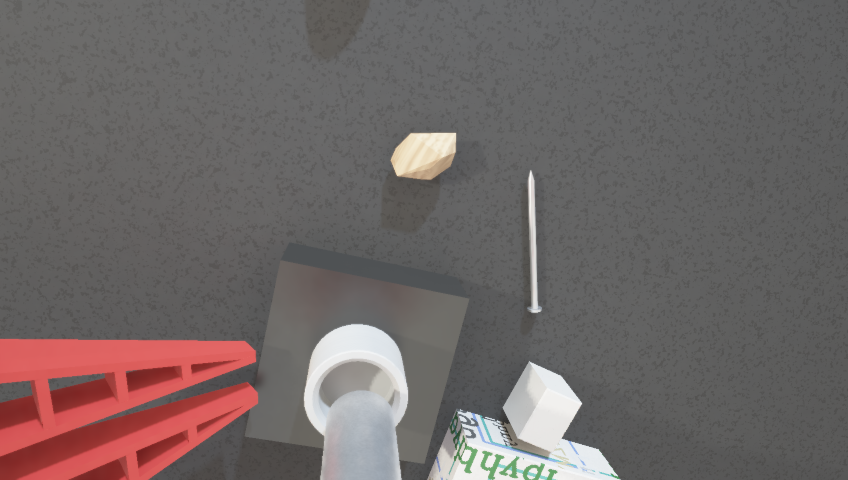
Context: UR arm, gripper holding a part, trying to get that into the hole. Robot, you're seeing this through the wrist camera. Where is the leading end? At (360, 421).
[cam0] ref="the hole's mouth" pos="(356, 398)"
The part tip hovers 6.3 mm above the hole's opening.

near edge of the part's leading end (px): (360, 390)
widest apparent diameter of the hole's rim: 77 px
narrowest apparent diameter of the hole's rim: 69 px
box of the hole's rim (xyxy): [318, 363, 394, 433]
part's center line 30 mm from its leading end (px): (360, 474)
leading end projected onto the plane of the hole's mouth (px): (360, 412)
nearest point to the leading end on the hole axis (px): (356, 407)

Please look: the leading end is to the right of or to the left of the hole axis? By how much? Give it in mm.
right, 1.2 mm

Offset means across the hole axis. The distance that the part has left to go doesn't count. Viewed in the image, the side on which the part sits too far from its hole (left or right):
Right

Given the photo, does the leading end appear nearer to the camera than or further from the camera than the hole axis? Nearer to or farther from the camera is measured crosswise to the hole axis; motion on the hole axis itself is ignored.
further

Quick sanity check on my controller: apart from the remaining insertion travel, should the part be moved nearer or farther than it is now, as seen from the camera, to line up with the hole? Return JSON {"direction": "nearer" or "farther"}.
{"direction": "nearer"}

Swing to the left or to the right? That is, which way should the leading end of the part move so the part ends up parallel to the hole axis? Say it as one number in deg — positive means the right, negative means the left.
0
